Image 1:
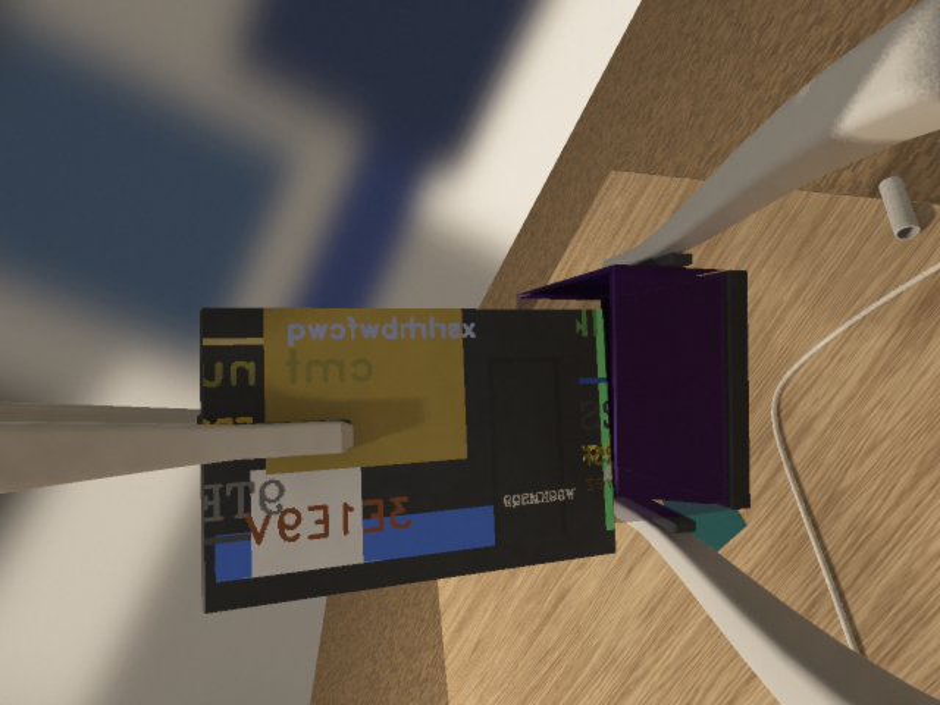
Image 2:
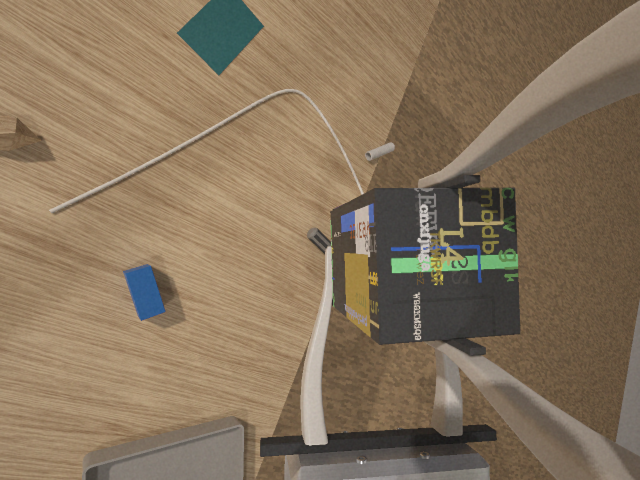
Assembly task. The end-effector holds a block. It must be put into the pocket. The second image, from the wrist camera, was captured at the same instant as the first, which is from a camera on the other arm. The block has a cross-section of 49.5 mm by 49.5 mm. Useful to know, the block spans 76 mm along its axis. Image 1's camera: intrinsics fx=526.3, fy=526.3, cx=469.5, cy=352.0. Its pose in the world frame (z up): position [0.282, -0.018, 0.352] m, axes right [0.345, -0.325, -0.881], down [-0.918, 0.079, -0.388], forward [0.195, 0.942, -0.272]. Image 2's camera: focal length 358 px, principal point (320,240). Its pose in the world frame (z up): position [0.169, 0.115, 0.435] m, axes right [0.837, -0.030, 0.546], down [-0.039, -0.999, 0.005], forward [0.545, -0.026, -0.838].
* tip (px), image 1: (557,422)
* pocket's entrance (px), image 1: (556,386)
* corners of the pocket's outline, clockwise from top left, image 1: (517,298), (609,272), (612,514), (519,466)
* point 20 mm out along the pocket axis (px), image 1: (481,388)
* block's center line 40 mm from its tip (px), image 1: (397,432)
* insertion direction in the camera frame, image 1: [0.96, -0.01, 0.29]
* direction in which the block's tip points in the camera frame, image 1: [0.96, -0.02, 0.29]
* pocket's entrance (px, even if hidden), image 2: (392,254)
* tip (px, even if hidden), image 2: (376,257)
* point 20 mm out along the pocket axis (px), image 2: (407,255)
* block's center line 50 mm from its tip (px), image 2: (416,260)
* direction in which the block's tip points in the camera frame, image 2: [-0.16, 0.02, 0.99]
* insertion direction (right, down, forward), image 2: [-0.17, 0.01, 0.98]
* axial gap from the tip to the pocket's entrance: 0.6 mm
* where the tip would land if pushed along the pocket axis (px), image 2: (376,257)
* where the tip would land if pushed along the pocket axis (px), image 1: (559,422)

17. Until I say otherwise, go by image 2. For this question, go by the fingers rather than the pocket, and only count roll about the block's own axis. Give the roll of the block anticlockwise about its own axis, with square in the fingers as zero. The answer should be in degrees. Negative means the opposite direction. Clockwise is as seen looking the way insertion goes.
0.0

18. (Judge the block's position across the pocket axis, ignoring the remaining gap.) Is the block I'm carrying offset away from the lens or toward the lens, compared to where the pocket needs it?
It's offset toward the lens.

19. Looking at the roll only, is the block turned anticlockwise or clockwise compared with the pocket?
anticlockwise

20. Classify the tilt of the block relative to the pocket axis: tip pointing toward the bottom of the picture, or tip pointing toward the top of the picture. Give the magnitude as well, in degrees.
down, 0.2°
